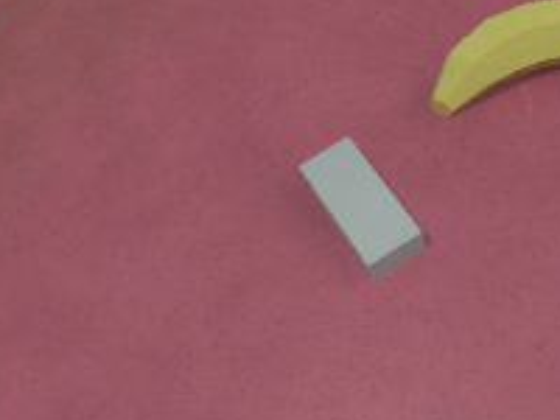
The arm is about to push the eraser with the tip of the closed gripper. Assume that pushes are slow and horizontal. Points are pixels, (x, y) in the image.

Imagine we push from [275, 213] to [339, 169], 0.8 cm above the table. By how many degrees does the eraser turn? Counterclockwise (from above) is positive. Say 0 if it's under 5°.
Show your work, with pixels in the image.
In the image, it goes mostly right.
The center of mass is at [360, 206].
The push's line passes above the center of mass.
Pushing right, above the center of mass, turns it clockwise.
Answer: -31
